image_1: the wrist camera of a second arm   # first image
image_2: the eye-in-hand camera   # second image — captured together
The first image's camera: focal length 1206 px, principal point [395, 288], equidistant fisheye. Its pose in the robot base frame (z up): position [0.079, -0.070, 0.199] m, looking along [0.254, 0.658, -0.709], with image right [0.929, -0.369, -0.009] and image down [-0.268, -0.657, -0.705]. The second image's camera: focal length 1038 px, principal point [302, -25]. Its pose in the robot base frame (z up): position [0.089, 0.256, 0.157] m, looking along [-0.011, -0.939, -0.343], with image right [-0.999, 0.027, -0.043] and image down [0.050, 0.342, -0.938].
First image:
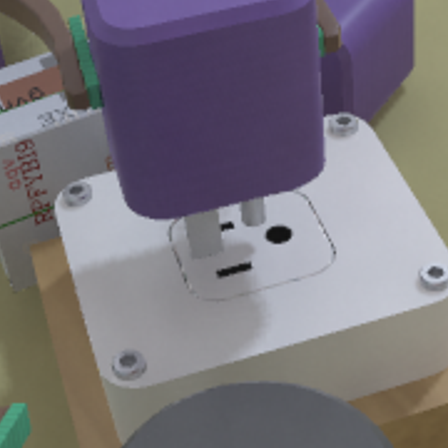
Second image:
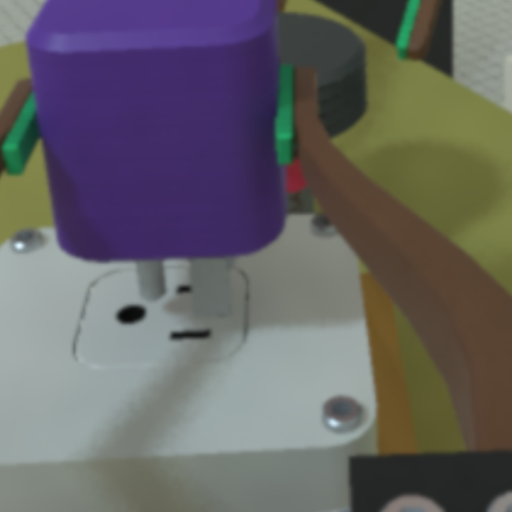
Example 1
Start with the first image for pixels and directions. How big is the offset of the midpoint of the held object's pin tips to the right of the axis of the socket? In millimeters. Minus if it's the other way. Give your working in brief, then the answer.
Bottom at [225, 228], socket at [250, 242]
Gap along the axis ≈ 4.6 mm
Pushed straight in, it lands at [227, 245]
Its miss has a component of 23.0 px left
Scale that way ≈ 5.07 px/mm
Offset = 23.0 / 5.07 = 4.5 mm
Final answer: -4.5
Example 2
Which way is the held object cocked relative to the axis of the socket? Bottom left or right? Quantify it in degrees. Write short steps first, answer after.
Bottom at [225, 228]
30 mm back along its center line: [208, 102]
If it were straight, that would be at [207, 103]
The difference has a component of 0.5 px right
At about 5.61 px/mm, that's 0.5 / 5.61 = 0.1 mm
Its top leans asin(0.1 / 30) = 0° that way
Final answer: 0°
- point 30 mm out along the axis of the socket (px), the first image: [235, 120]
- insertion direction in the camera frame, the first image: [0.01, 0.71, 0.71]
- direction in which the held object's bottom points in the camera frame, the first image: [0.01, 0.72, 0.70]
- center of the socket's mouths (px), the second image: [164, 312]
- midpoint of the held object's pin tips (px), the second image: [186, 292]
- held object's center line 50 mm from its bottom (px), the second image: [159, 32]
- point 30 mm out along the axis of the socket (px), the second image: [148, 164]
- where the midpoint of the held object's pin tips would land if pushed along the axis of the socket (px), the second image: [188, 314]
